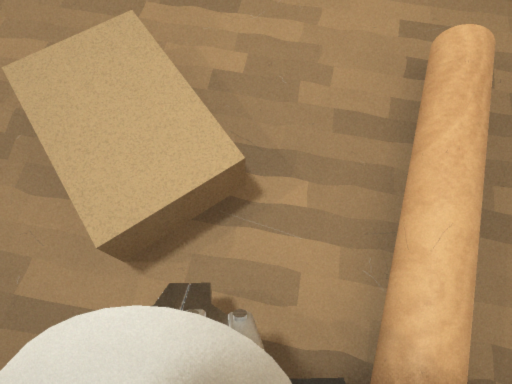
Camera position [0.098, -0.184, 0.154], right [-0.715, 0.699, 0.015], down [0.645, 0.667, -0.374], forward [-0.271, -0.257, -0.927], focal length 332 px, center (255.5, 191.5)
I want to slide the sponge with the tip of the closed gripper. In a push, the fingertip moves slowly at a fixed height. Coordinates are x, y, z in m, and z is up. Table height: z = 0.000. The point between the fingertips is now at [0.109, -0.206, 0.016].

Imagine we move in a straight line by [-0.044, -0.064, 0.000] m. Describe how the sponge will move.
It slides, and turns counterclockwise by about 10° (seen from above).
